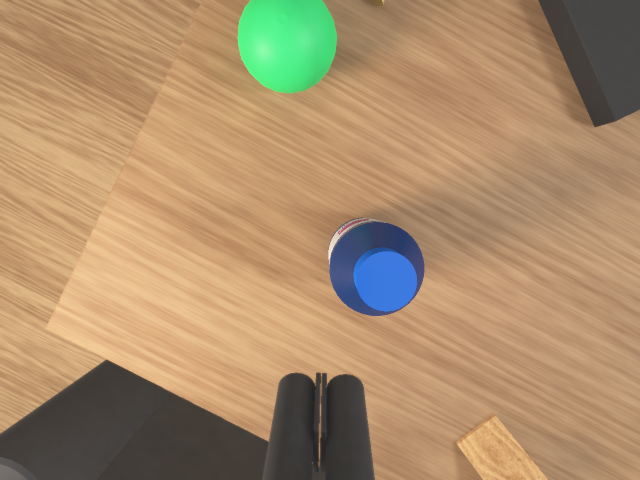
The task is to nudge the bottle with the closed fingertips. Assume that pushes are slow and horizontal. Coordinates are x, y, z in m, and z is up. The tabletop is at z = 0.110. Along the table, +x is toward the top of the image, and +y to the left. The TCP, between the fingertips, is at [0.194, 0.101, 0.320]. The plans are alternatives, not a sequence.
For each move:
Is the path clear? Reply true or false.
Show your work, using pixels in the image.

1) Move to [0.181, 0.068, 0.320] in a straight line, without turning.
Path of the gripper's tip: [320, 391] to [454, 442]
Height above the table: 0.210 m to 0.210 m
Nothing is in the way.
Answer: true

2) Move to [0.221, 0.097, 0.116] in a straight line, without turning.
Path of the gripper's tip: [320, 391] to [329, 232]
Height above the table: 0.210 m to 0.006 m
After 0.114 m, a finger hits the bottle at [347, 272].
Answer: false
